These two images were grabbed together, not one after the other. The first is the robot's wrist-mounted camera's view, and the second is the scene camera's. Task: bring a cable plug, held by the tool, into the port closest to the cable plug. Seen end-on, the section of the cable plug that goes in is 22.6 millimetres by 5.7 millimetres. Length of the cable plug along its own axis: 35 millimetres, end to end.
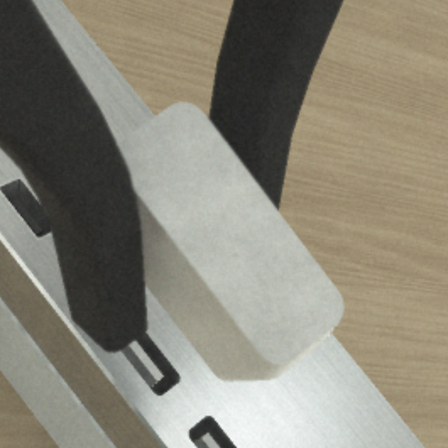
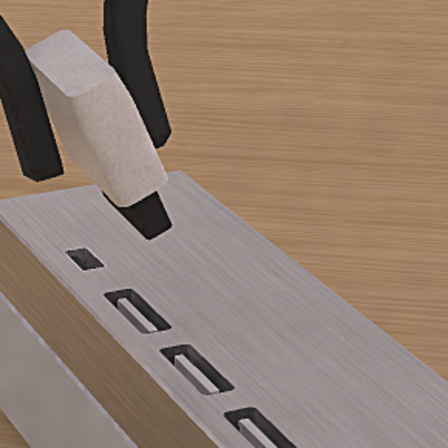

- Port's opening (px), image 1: (131, 338)
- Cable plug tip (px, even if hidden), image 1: (181, 292)
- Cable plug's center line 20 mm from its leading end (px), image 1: (204, 265)
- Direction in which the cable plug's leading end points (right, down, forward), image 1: [-0.13, 0.05, 0.99]
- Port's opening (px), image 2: (137, 310)
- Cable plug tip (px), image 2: (138, 211)
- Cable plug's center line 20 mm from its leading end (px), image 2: (99, 128)
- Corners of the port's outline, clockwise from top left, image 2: (101, 293), (131, 287), (173, 328), (142, 334)
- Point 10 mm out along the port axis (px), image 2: (134, 263)
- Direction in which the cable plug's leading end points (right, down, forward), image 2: [0.33, 0.75, 0.58]
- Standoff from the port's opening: 21.2 mm
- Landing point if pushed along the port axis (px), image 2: (143, 312)
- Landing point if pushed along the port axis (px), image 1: (139, 343)
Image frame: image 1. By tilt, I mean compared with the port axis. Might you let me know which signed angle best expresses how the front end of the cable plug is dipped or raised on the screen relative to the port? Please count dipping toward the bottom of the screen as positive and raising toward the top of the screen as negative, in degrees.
-19°
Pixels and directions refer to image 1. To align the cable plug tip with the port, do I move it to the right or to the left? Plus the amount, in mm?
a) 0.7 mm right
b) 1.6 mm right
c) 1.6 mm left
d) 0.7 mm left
c
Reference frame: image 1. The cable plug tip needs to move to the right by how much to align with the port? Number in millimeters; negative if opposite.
-1.6
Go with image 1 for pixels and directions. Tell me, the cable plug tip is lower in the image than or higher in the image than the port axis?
Lower
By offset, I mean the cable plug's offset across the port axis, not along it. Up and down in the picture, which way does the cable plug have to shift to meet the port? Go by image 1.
Up
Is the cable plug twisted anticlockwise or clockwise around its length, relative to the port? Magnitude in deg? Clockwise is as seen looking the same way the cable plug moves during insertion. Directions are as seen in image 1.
Anticlockwise, 1 deg
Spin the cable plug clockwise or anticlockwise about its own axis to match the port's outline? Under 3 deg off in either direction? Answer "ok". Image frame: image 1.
ok
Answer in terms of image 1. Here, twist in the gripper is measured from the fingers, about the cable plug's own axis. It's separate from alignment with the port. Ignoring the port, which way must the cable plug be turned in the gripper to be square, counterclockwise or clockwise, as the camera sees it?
It must be turned clockwise in the gripper.
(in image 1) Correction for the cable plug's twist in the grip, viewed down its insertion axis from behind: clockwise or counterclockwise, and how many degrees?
Clockwise 2°
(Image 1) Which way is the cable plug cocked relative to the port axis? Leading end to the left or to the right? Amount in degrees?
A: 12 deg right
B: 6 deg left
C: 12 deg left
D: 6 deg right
A
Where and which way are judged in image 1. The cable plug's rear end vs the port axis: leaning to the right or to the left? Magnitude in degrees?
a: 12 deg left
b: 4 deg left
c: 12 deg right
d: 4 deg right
a
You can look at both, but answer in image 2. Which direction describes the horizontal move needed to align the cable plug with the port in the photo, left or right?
Left
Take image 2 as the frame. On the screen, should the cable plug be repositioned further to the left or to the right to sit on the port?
It should be repositioned further to the left.
